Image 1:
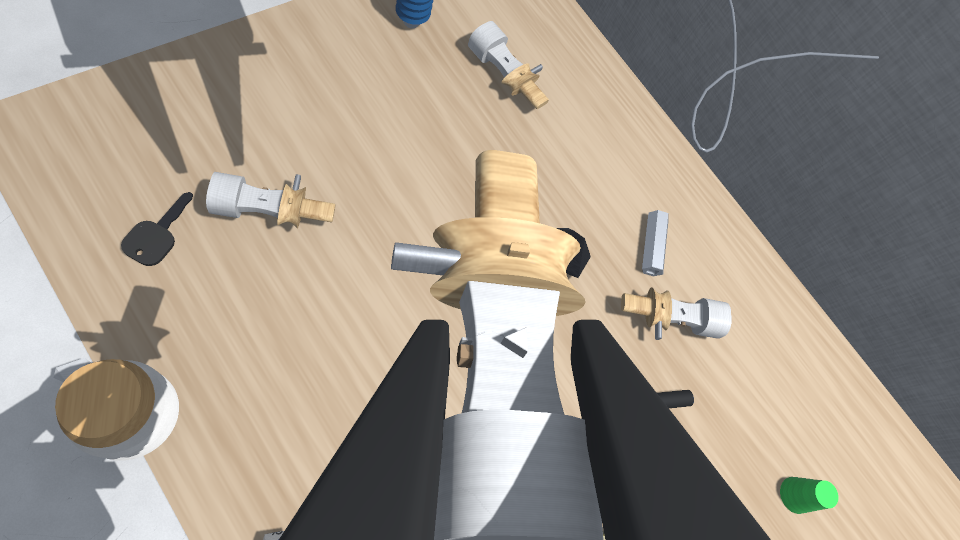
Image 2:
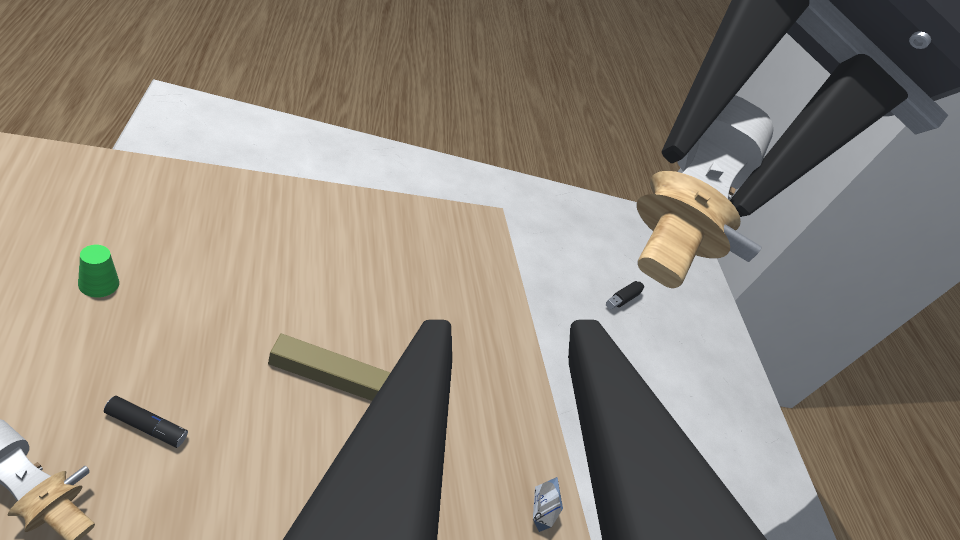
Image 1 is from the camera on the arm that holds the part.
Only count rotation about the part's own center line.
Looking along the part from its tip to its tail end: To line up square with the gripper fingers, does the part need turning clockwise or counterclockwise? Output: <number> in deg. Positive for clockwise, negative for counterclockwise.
13
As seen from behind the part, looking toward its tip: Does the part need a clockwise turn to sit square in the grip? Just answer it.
No
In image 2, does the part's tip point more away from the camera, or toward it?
Toward
